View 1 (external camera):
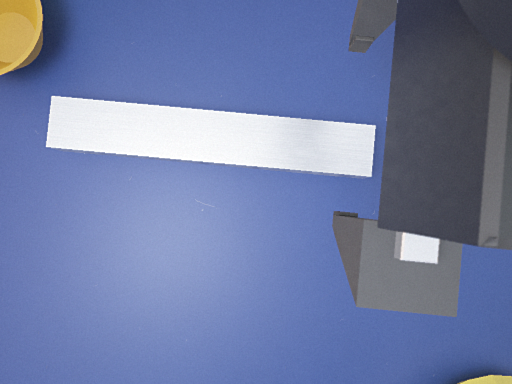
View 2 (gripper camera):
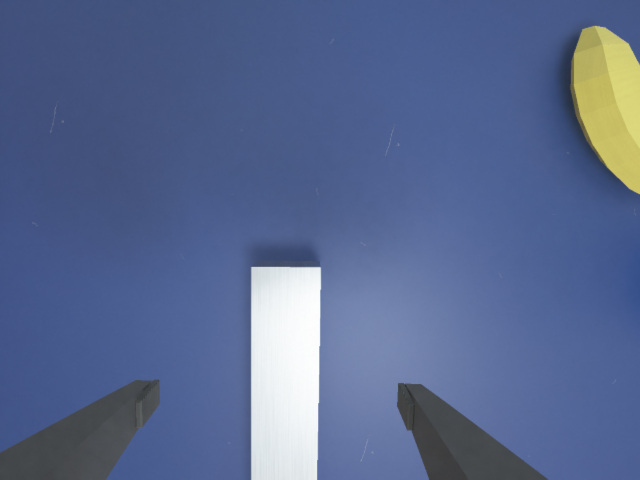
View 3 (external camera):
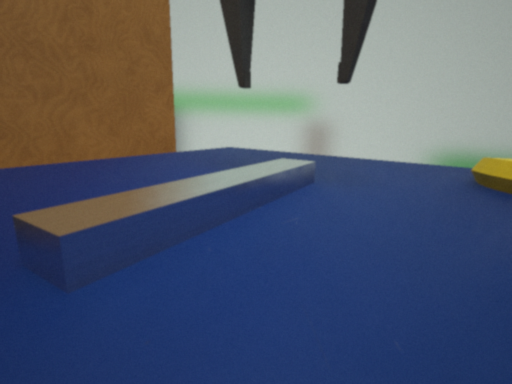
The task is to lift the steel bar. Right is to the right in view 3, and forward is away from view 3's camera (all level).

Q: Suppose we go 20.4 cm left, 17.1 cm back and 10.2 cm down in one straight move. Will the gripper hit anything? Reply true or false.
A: true
